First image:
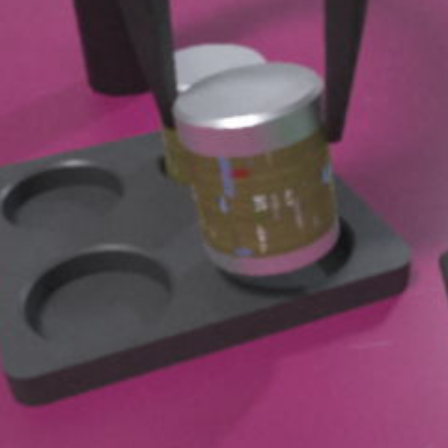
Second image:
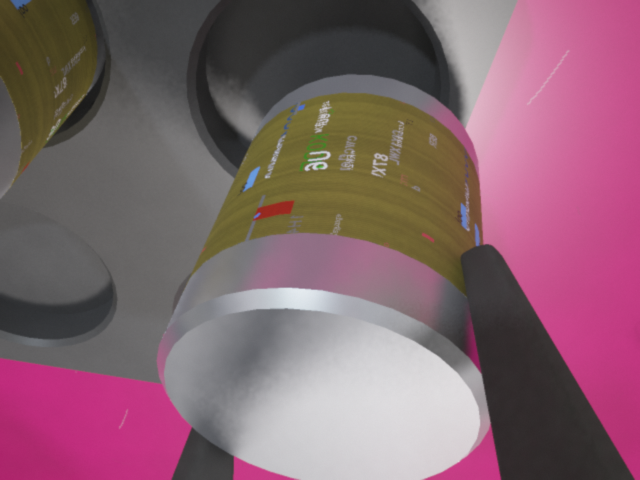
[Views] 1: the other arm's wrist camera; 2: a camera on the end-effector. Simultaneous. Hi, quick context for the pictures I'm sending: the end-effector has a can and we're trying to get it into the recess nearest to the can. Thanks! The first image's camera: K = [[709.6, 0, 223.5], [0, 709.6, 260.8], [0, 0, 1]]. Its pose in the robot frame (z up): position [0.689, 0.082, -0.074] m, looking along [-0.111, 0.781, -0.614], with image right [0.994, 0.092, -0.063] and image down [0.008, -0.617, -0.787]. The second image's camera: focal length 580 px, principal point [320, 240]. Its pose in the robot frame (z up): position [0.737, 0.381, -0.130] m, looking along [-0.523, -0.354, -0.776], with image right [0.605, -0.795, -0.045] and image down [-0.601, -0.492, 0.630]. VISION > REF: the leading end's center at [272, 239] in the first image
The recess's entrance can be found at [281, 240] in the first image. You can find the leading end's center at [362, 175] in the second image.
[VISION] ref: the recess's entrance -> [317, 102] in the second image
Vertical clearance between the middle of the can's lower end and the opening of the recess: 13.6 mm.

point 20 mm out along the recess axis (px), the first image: [280, 203]
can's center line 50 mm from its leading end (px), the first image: [253, 133]
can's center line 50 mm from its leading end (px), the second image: [332, 329]
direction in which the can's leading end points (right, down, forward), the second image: [0.17, -0.67, 0.72]
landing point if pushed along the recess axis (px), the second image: [361, 148]
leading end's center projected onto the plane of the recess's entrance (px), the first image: [272, 263]
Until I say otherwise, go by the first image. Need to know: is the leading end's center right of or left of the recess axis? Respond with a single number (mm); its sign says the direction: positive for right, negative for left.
-4.1
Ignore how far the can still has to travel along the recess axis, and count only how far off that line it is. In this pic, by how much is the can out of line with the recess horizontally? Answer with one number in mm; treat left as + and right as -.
+4.1 mm
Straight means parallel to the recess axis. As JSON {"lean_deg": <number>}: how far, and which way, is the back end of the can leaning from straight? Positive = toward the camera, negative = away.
{"lean_deg": -4}
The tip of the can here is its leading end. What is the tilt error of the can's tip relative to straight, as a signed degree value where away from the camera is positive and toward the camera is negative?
-4°
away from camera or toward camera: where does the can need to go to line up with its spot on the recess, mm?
away from camera, 17.6 mm
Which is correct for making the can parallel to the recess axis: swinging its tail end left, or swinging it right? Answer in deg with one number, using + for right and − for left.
7
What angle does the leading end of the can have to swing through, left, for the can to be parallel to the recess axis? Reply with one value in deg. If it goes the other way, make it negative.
7
